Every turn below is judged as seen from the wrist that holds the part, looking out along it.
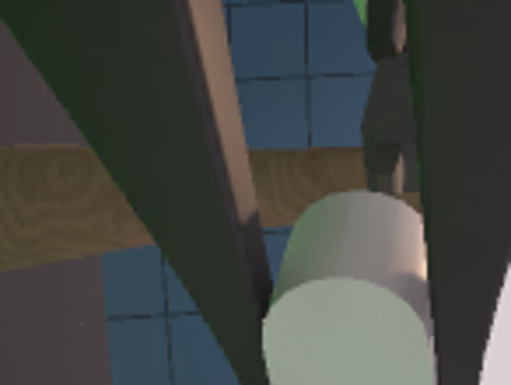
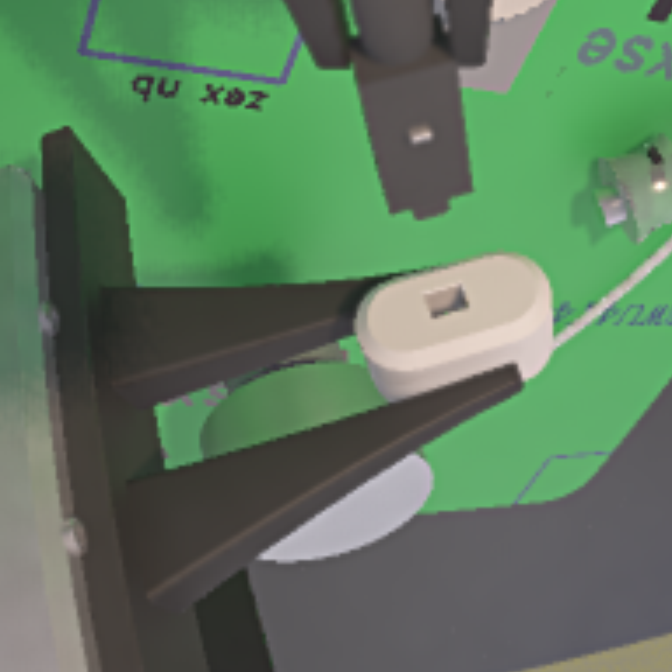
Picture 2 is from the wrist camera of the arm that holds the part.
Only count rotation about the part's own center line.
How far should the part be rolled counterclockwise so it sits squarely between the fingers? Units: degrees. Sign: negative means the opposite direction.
-18
